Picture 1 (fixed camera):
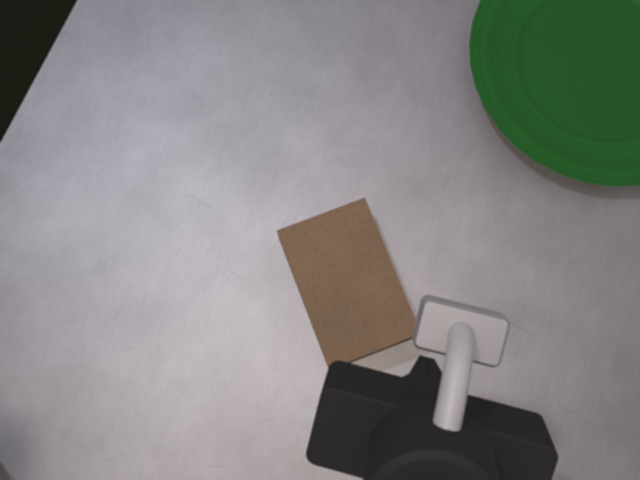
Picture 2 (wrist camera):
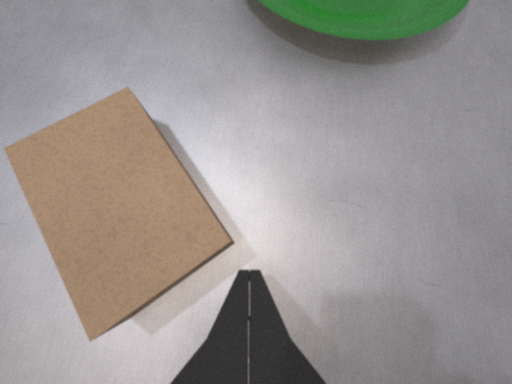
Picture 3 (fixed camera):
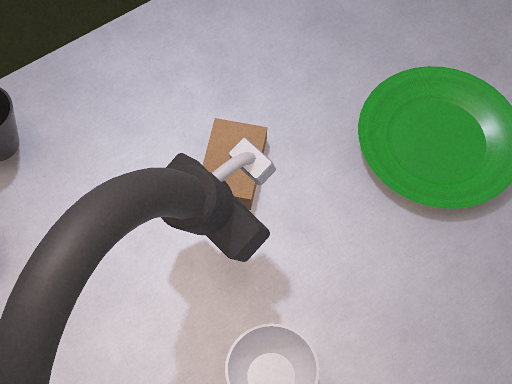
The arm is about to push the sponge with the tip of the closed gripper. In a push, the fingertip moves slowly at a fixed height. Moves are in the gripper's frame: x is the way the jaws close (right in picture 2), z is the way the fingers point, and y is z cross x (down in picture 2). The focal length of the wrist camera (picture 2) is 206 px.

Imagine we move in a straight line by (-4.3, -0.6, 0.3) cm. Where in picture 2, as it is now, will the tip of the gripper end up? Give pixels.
(167, 266)

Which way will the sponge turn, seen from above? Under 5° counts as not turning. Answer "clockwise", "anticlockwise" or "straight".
clockwise
